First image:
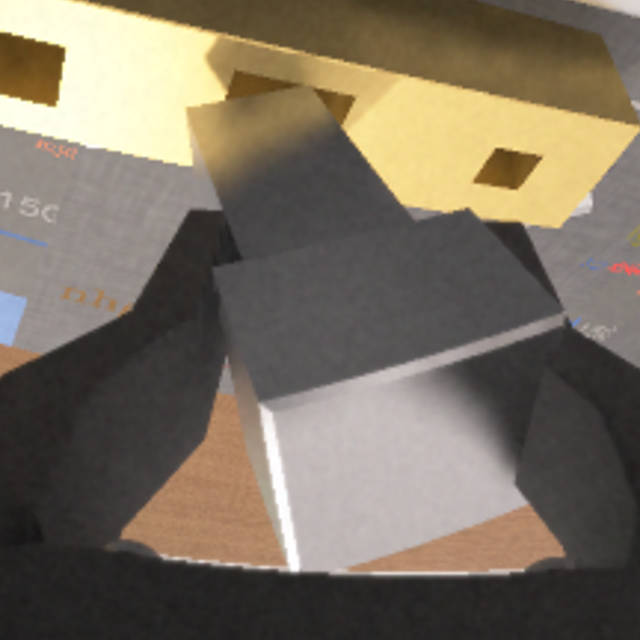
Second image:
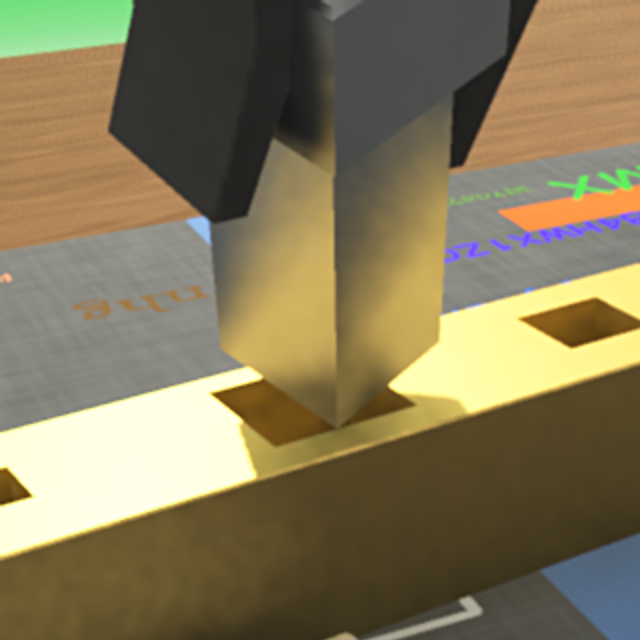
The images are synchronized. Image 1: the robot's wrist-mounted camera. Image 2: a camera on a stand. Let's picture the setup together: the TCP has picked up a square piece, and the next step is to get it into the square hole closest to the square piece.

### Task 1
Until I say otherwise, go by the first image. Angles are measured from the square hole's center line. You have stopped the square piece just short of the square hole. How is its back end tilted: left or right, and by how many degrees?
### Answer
Right, 14°

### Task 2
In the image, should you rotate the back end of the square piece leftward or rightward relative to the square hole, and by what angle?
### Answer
Leftward, 14°

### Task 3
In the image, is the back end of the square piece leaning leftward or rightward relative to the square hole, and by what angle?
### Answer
Rightward, 14°

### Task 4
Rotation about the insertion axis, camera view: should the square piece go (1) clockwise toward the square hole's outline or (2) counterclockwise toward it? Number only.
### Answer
1

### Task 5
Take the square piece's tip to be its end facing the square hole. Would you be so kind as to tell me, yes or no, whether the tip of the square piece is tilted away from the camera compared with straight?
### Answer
Yes

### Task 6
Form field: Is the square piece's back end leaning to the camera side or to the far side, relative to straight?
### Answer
The back end leans 21° to the camera side.

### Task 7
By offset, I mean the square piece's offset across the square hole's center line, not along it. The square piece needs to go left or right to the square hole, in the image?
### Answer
Right

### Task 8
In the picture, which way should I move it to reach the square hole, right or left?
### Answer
right

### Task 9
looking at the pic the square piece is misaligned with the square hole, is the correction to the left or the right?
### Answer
to the right
